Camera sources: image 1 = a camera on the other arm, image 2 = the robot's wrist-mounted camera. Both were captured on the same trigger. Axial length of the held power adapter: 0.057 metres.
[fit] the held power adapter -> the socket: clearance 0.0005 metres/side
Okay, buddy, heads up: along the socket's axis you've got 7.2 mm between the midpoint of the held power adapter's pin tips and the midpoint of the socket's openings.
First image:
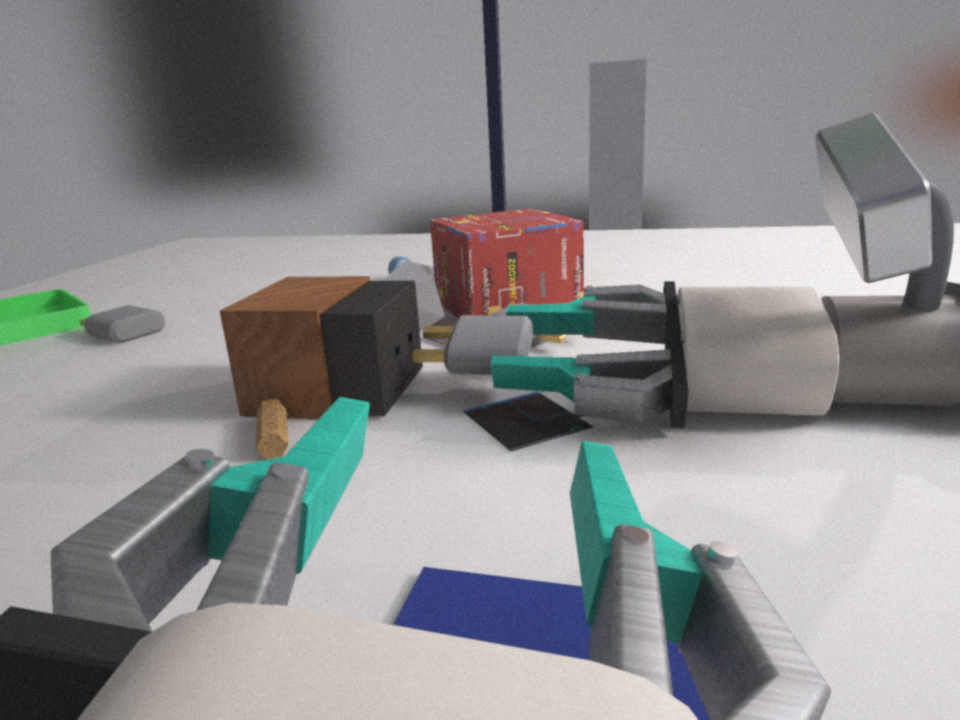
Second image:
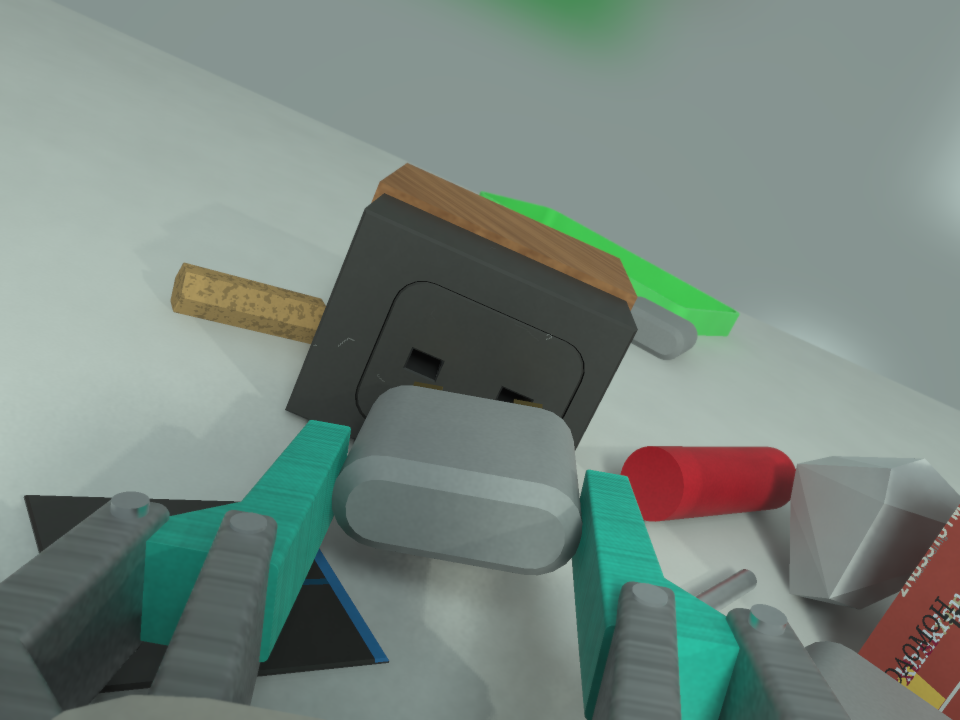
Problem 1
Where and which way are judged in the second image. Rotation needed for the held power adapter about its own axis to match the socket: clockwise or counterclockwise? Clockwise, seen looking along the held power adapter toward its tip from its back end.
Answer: Clockwise
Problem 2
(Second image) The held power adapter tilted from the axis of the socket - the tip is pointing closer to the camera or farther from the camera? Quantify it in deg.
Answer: 0 degrees
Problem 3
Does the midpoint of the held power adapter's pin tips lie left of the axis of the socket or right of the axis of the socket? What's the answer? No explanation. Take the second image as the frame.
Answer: Right
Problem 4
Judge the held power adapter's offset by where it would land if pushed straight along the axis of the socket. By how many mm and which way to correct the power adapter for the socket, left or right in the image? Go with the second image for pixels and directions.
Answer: 2.6 mm left
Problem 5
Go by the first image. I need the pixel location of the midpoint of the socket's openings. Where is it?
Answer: (404, 344)
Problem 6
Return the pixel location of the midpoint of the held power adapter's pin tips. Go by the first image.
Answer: (418, 343)
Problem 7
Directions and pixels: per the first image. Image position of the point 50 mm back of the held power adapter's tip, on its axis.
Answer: (513, 344)
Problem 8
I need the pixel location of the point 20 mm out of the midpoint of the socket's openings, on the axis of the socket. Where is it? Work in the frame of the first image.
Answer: (441, 345)
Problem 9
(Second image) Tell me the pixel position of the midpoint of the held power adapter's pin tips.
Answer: (477, 400)
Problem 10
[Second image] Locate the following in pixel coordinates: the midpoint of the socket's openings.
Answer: (468, 384)
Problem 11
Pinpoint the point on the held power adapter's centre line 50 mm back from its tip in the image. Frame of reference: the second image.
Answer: (458, 503)
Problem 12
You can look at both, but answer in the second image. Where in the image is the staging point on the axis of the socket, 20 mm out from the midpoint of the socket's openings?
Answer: (461, 416)
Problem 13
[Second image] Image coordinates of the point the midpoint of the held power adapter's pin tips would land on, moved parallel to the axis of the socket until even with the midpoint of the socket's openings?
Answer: (479, 389)
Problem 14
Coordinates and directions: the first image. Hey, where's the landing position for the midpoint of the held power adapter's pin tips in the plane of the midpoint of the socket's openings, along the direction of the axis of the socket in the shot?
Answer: (405, 343)
